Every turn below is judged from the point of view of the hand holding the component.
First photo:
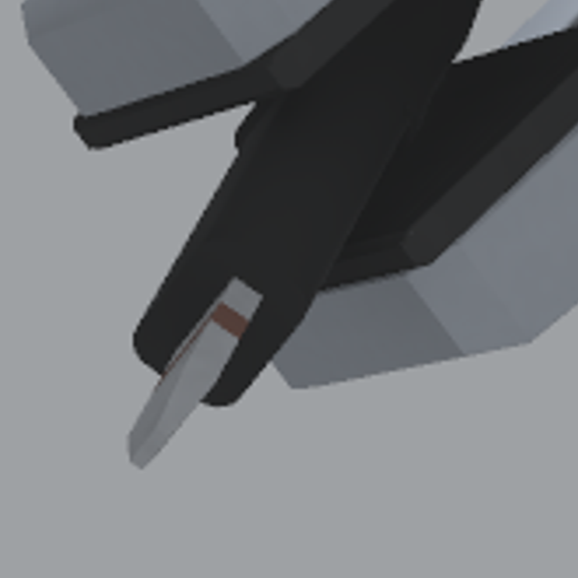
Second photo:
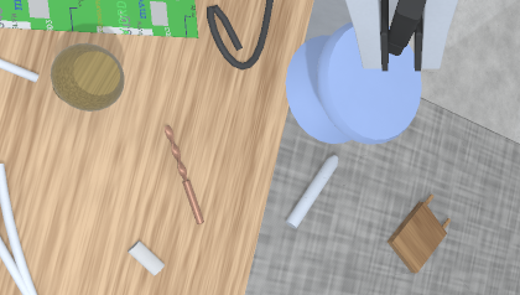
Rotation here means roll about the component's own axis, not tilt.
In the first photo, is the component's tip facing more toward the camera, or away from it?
Toward

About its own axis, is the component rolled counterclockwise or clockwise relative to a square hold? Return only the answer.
Clockwise
